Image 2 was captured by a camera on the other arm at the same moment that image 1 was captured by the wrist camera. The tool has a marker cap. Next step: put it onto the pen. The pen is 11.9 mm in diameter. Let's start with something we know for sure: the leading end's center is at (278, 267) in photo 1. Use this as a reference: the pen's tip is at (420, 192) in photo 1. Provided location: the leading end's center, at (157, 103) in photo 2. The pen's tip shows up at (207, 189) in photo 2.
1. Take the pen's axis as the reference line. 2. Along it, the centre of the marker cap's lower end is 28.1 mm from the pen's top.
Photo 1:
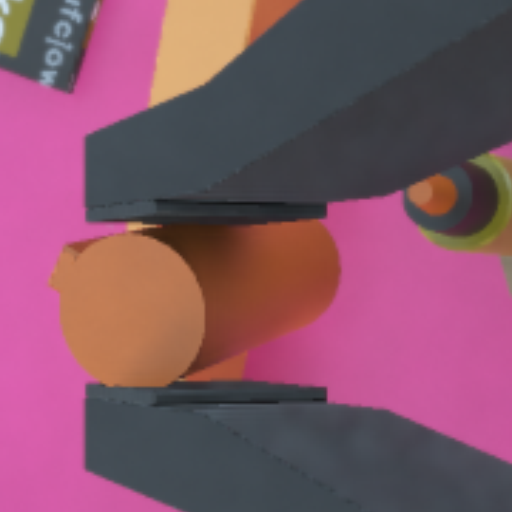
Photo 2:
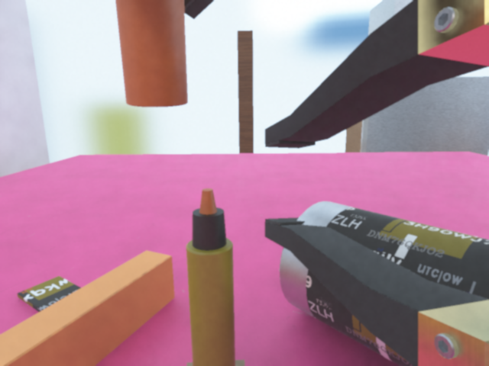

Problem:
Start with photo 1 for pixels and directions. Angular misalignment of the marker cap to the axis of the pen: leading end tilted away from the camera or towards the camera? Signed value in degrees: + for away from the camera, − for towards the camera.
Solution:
5
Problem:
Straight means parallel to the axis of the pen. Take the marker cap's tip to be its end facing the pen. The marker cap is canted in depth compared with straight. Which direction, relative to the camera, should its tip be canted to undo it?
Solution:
Toward the camera
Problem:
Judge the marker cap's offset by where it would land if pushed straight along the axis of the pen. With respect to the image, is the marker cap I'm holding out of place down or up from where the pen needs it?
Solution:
down
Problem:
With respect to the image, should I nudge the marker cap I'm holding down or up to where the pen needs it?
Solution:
up
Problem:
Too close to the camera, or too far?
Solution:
Too far.
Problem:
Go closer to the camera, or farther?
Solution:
Closer.
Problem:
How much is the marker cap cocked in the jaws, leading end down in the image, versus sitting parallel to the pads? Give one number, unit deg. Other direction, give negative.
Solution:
-7
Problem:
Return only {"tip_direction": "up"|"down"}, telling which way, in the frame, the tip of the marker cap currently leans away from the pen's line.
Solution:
{"tip_direction": "up"}
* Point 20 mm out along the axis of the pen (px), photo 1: (371, 183)
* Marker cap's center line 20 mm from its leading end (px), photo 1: (223, 284)
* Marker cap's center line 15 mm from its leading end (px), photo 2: (153, 46)
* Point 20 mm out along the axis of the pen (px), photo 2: (205, 129)
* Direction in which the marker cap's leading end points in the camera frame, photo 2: [-0.02, 0.93, 0.36]
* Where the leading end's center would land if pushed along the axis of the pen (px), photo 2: (164, 197)
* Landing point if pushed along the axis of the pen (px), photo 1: (353, 271)
